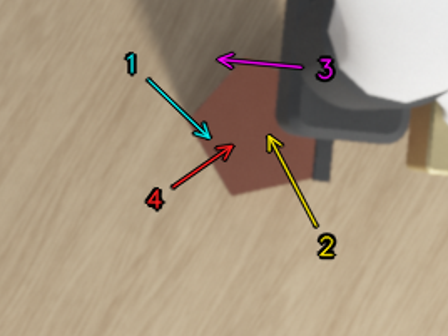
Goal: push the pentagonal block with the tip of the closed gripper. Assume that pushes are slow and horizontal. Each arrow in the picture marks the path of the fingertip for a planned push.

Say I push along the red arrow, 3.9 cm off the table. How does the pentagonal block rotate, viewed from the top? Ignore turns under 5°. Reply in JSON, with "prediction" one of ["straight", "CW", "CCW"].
{"prediction": "straight"}

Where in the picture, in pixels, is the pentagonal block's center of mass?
(257, 128)

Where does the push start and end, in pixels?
From (173, 187) to (231, 146)
